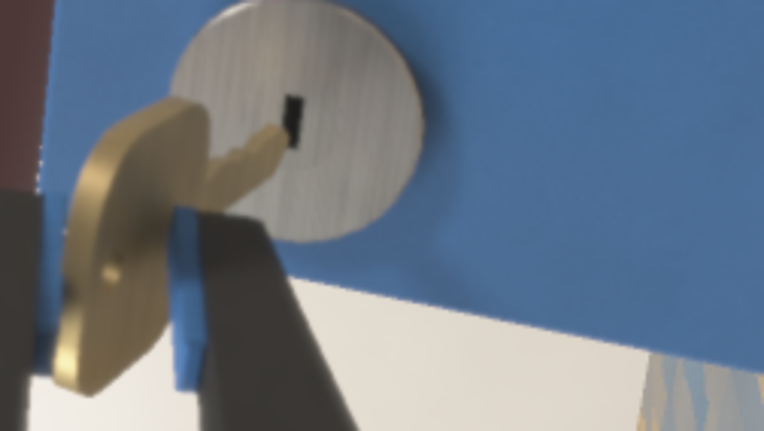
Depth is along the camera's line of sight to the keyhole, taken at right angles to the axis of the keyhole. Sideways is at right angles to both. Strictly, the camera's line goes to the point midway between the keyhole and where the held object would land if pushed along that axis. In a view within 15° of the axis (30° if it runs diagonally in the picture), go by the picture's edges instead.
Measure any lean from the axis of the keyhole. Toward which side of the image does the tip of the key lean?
Right
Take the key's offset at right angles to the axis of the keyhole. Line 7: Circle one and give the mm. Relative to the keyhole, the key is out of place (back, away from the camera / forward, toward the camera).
Back, away from the camera, 1.3 mm
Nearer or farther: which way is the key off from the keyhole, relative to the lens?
Farther
